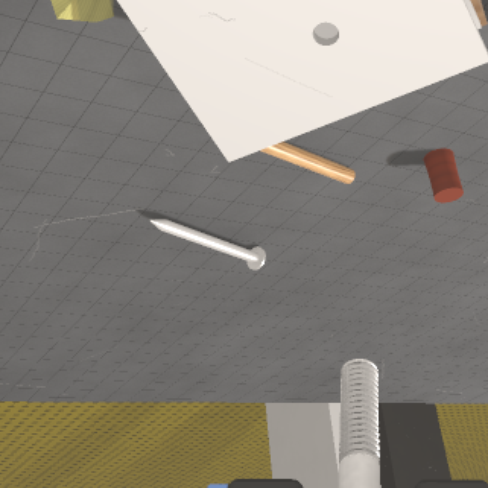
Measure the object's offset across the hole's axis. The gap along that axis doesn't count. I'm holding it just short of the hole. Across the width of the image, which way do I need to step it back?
To the left.
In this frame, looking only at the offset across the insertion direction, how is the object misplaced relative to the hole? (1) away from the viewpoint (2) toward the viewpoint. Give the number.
1
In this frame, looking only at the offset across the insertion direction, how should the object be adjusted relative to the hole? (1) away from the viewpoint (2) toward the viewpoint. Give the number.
2
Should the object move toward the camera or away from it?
toward
